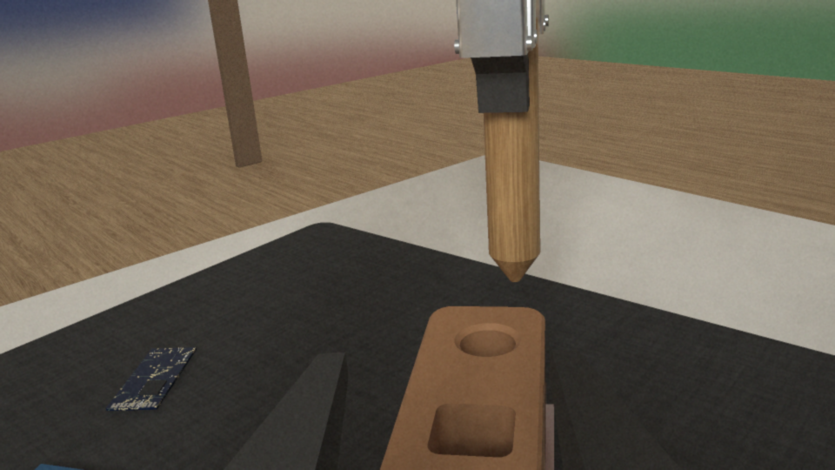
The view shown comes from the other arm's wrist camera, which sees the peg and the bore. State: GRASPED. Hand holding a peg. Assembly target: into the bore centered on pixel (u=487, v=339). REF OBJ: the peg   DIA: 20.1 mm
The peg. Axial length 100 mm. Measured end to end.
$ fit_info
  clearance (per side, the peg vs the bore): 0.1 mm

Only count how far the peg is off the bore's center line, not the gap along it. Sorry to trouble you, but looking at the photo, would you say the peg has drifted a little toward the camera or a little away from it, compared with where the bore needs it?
away
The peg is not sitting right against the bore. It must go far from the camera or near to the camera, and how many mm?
Near to the camera, by 29.9 mm.
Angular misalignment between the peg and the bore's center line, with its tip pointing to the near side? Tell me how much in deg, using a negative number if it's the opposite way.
+1
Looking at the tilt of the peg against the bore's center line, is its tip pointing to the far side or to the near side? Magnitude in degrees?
Near side, 1°
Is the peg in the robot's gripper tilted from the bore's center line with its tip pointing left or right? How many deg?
0°
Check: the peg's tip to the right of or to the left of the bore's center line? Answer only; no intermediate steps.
Right
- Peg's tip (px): [515, 279]
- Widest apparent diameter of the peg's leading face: 10 px
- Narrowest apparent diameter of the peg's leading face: 4 px
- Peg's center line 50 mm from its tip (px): [512, 158]
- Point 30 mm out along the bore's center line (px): [484, 264]
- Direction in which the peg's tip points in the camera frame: [0.07, 0.93, 0.35]
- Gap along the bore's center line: 9.4 mm
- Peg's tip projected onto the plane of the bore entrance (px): [515, 301]
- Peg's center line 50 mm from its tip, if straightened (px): [512, 158]
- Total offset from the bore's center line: 31.9 mm
